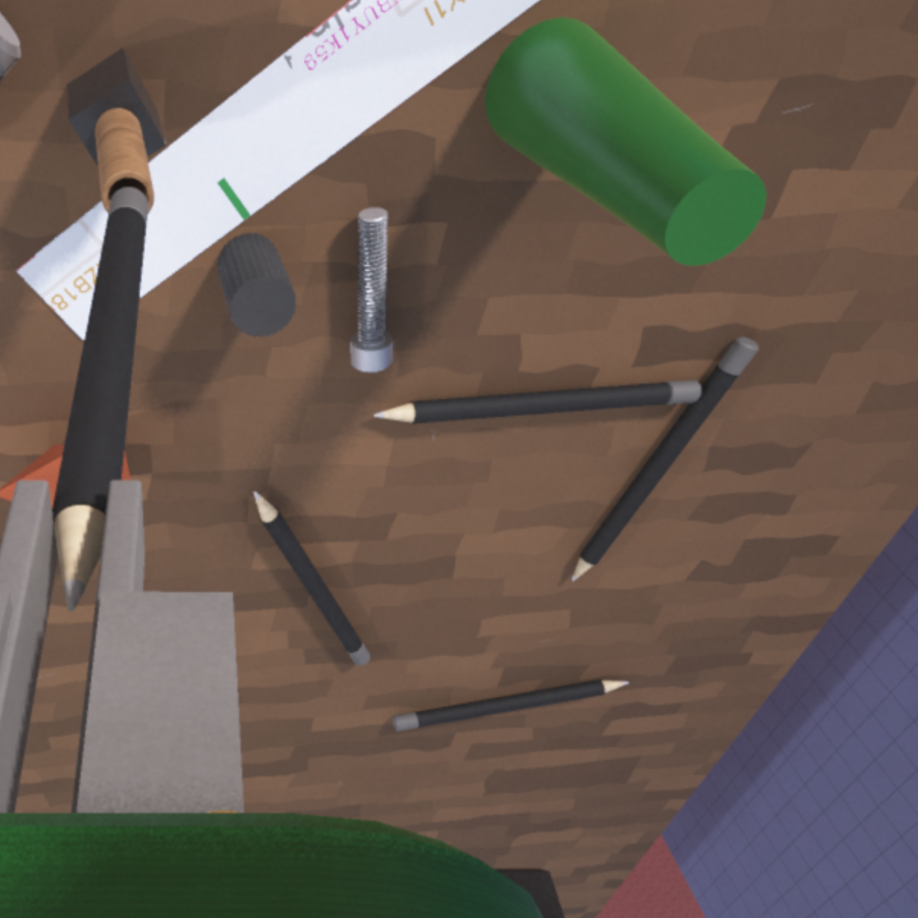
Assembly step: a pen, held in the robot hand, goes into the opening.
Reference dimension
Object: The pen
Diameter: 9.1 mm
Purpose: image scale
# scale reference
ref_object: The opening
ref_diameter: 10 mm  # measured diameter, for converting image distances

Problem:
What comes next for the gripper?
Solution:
Swing the pen's tail end 6.2 degrees to the right and 3.4 degrees away from the viewer, pivoting on its leading end. Then guide it straight in.
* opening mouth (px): (128, 198)
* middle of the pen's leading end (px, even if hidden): (129, 205)
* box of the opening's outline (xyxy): [107, 177, 148, 218]
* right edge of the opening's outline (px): (148, 195)
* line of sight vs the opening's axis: 22.2 degrees
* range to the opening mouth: 23.1 cm
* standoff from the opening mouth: 4 mm
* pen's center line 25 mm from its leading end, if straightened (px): (136, 252)
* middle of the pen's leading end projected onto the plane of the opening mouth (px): (128, 198)
